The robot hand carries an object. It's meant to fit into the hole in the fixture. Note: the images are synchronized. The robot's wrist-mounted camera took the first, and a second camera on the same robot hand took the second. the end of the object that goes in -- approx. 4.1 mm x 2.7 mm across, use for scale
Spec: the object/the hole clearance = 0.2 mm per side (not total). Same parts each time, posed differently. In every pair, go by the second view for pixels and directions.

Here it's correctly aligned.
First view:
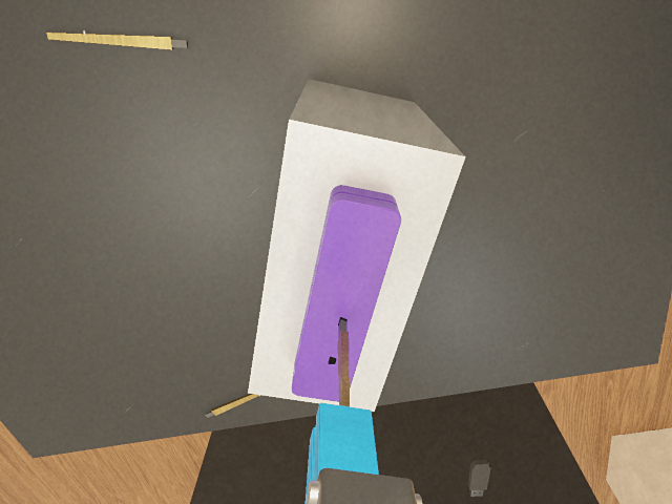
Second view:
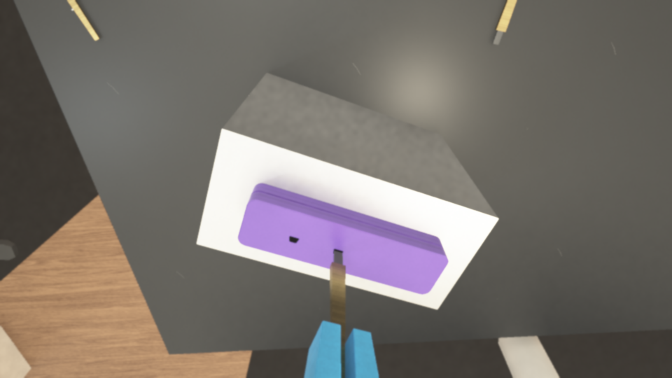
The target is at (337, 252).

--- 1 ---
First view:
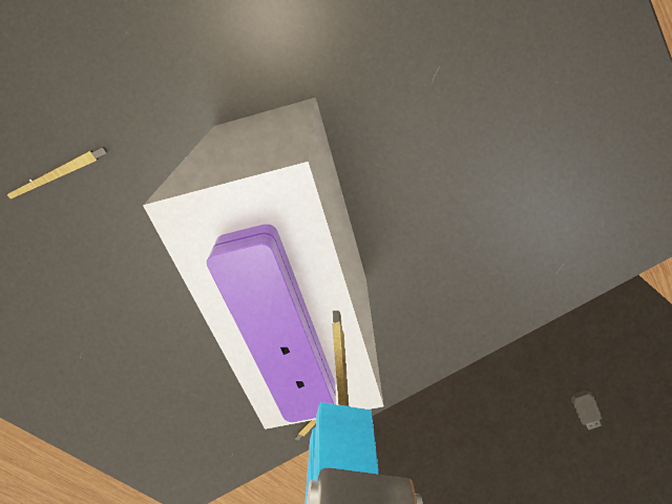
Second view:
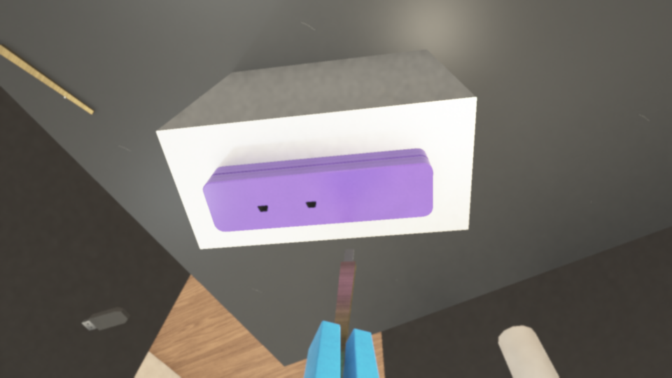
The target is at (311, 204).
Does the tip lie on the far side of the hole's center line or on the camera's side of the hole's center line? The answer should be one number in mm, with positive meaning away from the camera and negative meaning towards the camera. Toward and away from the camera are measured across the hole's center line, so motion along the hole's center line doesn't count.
22.2
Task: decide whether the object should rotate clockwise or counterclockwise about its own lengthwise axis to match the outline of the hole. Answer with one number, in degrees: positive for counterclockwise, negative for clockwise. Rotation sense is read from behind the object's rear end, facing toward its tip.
-1
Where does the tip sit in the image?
(349, 251)
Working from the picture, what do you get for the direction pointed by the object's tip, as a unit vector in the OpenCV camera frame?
[0.10, -0.51, 0.85]

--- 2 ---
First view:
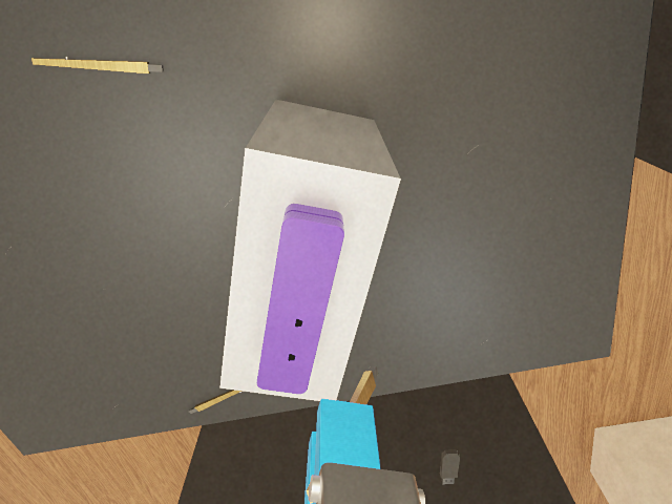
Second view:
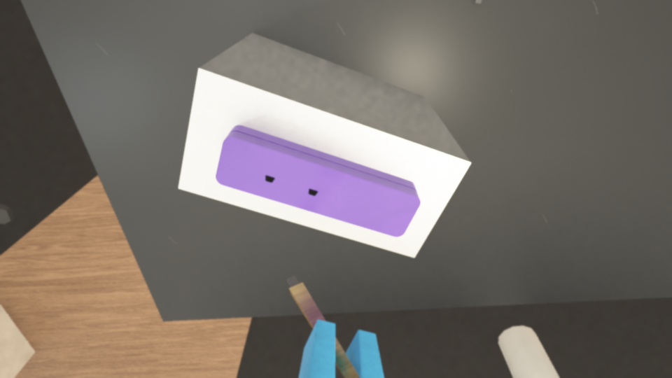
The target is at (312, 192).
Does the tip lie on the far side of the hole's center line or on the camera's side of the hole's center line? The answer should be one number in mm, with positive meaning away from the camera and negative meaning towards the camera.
31.5
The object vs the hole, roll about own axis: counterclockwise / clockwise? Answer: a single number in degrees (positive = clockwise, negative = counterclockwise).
-31
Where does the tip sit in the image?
(291, 279)
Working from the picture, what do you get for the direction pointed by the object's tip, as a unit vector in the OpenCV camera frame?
[-0.38, -0.23, 0.90]
